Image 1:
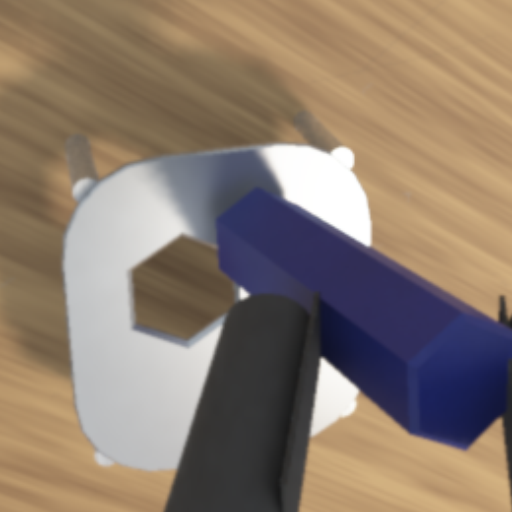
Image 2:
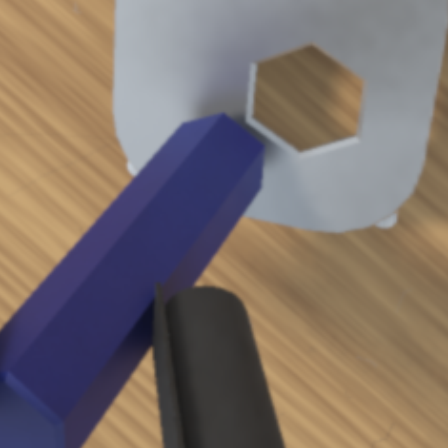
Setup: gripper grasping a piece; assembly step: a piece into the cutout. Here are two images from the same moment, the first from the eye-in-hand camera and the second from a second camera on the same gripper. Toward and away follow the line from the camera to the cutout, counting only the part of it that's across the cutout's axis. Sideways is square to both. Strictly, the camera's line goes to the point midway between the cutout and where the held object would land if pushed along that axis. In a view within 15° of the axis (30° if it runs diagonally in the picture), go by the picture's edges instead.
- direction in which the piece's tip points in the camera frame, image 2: [0.52, -0.44, 0.73]
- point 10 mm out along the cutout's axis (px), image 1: [194, 315]
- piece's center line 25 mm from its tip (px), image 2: [165, 227]
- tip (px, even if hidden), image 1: [257, 234]
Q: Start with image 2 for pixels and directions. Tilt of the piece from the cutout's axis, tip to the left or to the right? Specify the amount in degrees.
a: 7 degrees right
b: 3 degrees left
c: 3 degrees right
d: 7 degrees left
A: a
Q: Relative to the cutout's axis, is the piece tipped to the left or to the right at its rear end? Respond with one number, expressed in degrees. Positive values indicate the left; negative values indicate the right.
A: 7
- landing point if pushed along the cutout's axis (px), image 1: [252, 226]
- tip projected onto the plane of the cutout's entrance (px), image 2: [228, 143]
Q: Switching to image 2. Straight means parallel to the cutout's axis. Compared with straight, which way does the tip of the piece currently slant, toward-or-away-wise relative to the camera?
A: Toward the camera
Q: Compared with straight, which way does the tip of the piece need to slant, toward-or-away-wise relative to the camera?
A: Away from the camera
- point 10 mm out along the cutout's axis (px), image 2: [295, 126]
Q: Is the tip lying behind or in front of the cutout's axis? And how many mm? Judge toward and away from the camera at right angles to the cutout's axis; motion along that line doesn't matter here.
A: behind, 14.8 mm
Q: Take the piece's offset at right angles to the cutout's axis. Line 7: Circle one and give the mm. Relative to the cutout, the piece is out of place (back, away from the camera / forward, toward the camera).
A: Back, away from the camera, 14.8 mm
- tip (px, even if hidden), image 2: [223, 152]
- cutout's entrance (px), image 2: [305, 102]
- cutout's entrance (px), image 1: [185, 291]
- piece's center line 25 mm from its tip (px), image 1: [312, 273]
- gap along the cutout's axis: 4.0 mm
